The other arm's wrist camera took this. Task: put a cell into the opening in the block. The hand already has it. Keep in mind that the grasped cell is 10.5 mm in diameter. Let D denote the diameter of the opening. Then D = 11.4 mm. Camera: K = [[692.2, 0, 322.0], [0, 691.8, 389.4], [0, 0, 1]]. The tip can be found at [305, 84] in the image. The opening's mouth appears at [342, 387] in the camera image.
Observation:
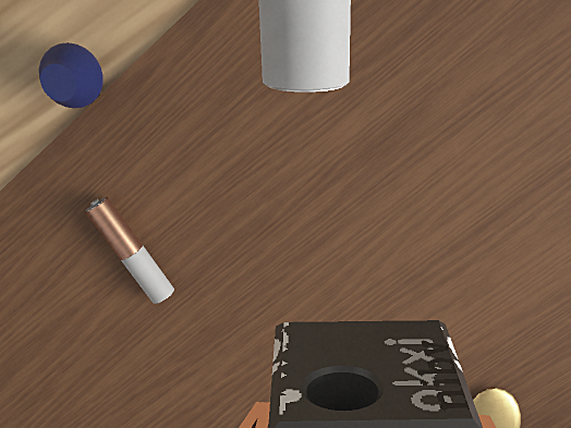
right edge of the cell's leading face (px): [347, 84]
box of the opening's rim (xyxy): [306, 368, 378, 407]
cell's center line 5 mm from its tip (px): [305, 38]
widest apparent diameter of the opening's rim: 72 px
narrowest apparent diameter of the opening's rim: 39 px
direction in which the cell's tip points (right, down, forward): [0.00, 0.84, 0.55]
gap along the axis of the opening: 44.1 mm
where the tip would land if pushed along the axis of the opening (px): [310, 388]
